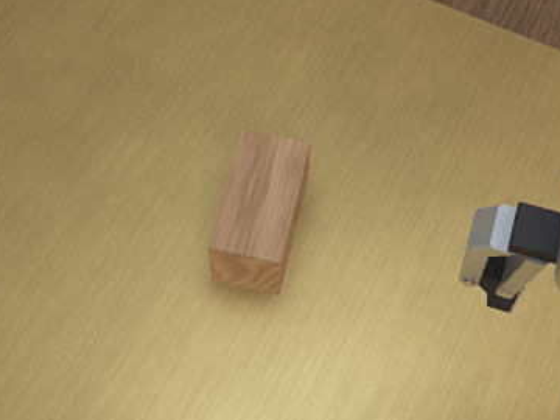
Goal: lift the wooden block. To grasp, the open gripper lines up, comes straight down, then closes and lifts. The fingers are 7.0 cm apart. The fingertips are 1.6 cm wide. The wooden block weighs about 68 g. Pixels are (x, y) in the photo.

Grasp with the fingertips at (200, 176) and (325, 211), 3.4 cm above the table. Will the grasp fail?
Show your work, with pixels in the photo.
Way in: clear.
The fingers overlap it by 0.6 cm from their tips.
Width at the pads: 3.9 cm
Once gripped, the pads press on it about 5° from head-on.
Weight: about 68 g
Center of mass: (260, 211), 0.4 cm horizontally from the middle of where it's gripped
The pads can hold that.
Answer: No
